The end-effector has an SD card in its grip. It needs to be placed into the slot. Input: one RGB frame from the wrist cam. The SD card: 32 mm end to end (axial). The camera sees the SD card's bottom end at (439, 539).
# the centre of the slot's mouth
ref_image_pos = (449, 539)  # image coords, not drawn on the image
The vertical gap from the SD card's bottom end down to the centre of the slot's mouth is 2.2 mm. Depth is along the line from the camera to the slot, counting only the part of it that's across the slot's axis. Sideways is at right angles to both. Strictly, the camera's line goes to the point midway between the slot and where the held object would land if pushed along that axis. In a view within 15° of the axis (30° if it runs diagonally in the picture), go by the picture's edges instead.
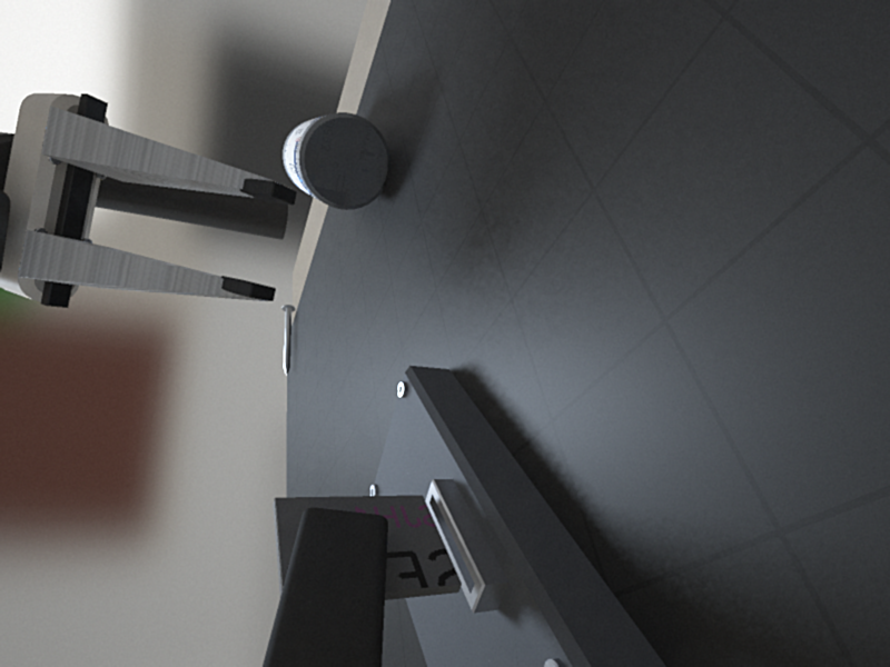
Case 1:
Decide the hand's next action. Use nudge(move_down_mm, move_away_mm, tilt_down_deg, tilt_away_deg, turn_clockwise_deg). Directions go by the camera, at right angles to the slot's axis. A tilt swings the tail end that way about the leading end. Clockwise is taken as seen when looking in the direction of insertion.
nudge(0.1, -0.1, 0, 0, 0)
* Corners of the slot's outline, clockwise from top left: (432, 493), (474, 584), (470, 594), (429, 502)
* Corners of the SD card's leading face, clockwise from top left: (423, 495), (462, 584), (459, 592), (421, 502)
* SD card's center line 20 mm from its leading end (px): (343, 544)
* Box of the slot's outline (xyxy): [429, 493, 474, 594]
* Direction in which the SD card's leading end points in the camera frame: [0.91, 0.11, 0.41]
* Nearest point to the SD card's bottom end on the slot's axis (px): (440, 539)
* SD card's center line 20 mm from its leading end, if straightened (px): (343, 544)
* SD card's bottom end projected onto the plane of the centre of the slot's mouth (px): (449, 538)
